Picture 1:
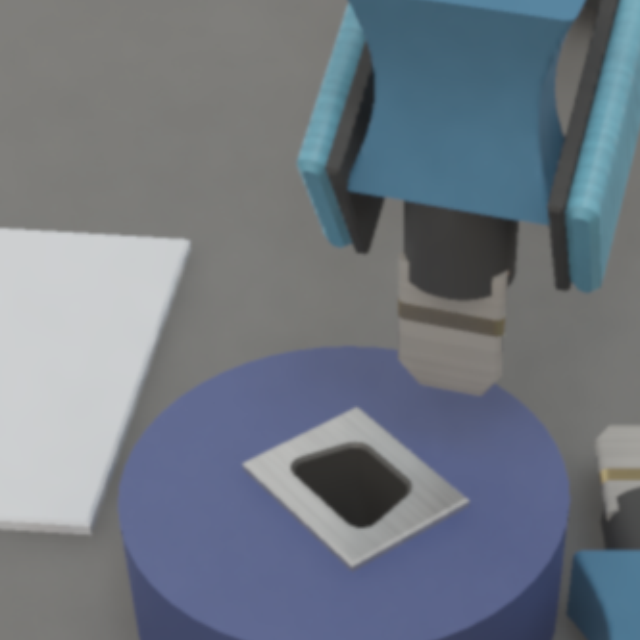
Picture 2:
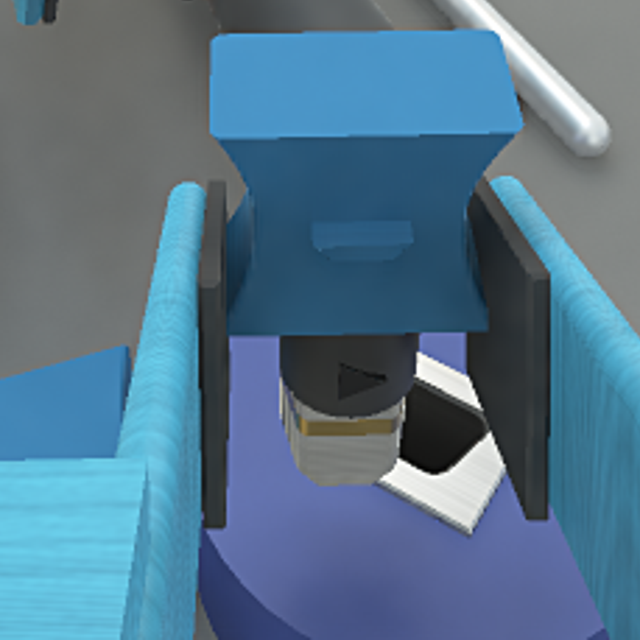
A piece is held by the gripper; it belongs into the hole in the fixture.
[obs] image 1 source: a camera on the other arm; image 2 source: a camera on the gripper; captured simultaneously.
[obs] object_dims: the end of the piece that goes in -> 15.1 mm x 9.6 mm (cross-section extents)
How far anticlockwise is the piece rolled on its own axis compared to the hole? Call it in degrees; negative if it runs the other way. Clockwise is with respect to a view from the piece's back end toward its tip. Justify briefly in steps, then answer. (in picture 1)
Across its tip, its midline runs from (423, 370) to (487, 383)
Matched to the hole, that would run from (434, 360) to (476, 393)
So it's rolled about 34° anticlockwise
Answer: +34

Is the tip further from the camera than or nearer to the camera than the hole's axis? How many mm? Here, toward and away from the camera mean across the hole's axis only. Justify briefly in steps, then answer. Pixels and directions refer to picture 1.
Picture 1: tip at (455, 377), hole at (354, 480)
Picture 2: tip at (343, 462), hole at (415, 420)
Let g be the gap along the axis, d the offset away from picture 1's camera, and s the offset to the right in picture 1
s ≈ 14.5 mm
In picture 1 it looks 14.6 mm out along the axis: 0.73 g + 0.68 d - 0.03 s = 14.6
In picture 2 it looks -5.9 mm out along the axis: 0.58 g - 0.72 d - 0.38 s = -5.9
Solving: g = 11.5 mm, d = 9.8 mm
Answer: further, 9.8 mm

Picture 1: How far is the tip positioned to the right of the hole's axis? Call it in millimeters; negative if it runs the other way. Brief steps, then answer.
Tip at (455, 377), hole at (354, 480)
Gap along the axis ≈ 11.4 mm
Pushed straight in, it lands at (453, 436)
Its miss has a component of 98.0 px to the right
Scale that way ≈ 6.78 px/mm
Offset = 98.0 / 6.78 = 14.5 mm
Answer: +14.5
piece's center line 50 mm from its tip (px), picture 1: (467, 59)
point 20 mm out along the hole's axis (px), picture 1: (352, 372)
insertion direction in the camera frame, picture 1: [-0.03, 0.75, 0.67]
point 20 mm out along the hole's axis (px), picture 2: (425, 323)
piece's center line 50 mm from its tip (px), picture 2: (357, 163)
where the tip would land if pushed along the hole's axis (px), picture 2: (340, 515)

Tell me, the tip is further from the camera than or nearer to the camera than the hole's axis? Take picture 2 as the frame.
nearer

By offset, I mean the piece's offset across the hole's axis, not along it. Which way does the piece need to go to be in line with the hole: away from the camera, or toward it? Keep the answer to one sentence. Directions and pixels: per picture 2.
It needs to go away from the camera.
